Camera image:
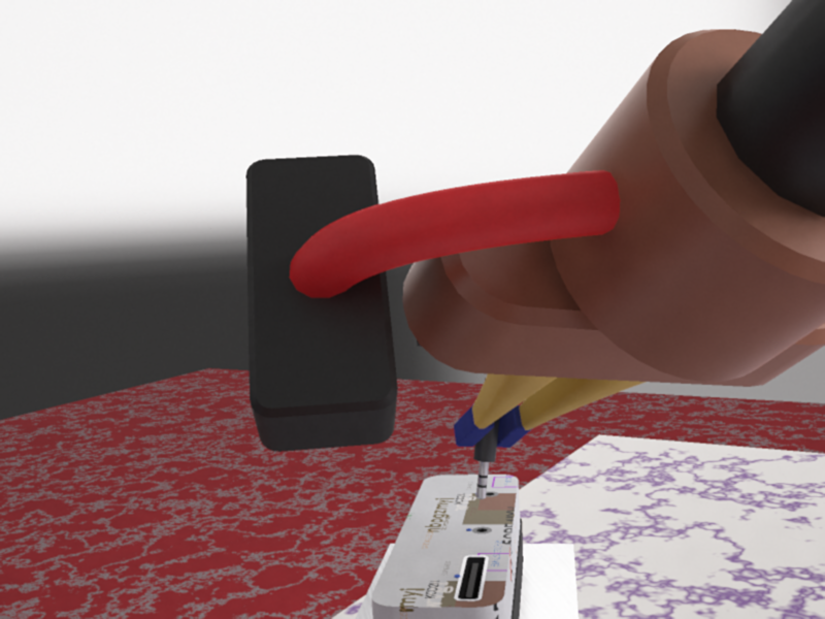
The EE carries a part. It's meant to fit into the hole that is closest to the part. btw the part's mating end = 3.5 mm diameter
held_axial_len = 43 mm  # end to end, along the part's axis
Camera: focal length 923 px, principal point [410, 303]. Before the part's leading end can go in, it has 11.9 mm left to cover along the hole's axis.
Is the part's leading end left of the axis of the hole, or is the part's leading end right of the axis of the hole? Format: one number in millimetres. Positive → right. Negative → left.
0.0

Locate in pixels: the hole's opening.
[482, 530]

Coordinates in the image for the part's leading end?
[480, 498]

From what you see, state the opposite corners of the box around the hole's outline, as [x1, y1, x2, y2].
[476, 528, 487, 532]

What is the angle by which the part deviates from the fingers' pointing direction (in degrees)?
56 deg

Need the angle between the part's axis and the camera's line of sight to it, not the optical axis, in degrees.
76 deg

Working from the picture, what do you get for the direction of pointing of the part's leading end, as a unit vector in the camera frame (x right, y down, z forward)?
[-0.09, 0.99, 0.05]

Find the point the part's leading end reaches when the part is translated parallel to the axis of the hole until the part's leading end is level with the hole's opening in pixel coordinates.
[482, 530]

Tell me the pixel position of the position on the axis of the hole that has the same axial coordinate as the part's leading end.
[480, 498]

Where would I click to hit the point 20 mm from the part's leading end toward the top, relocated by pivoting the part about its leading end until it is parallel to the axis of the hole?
[477, 443]
